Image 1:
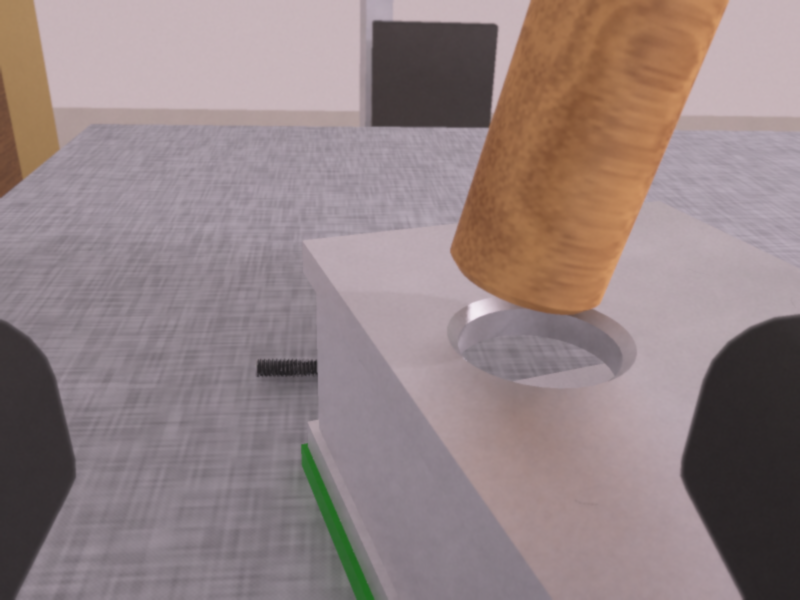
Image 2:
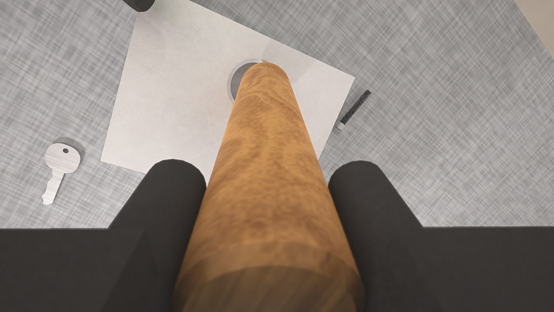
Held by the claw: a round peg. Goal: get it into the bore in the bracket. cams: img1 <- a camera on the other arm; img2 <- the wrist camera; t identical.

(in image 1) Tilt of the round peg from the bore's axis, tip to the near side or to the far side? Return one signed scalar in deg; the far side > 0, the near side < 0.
-5.0
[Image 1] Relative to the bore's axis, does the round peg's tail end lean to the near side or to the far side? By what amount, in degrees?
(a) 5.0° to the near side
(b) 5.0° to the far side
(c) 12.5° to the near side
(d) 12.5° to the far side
b
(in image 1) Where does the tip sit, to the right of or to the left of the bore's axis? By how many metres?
Left, 0.004 m
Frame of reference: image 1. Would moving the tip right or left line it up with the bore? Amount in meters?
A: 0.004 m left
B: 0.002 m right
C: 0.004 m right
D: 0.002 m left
C
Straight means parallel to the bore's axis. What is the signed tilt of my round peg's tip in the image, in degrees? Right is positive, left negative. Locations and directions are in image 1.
-12.9°
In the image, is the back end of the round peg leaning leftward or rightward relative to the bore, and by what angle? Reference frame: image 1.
Rightward, 12.9°
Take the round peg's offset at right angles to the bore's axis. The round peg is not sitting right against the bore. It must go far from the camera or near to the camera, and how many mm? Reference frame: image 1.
Near to the camera, by 2 mm.
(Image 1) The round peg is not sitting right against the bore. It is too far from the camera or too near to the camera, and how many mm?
Too far from the camera, by 2 mm.
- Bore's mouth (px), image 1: [540, 336]
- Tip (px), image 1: [522, 281]
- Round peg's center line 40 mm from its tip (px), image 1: [610, 45]
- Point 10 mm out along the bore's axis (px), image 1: [547, 284]
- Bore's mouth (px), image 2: [255, 88]
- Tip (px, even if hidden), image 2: [265, 87]
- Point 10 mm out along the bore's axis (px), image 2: [257, 89]
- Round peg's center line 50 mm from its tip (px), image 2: [266, 121]
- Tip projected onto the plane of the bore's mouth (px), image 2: [263, 86]
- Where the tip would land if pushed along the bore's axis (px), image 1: [516, 328]
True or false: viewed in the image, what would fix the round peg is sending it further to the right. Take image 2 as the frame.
False
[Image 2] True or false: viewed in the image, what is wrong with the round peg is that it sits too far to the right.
True
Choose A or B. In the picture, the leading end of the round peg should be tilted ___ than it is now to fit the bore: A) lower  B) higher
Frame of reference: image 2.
A
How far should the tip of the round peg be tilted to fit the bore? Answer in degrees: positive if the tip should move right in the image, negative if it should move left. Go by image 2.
-7.8°
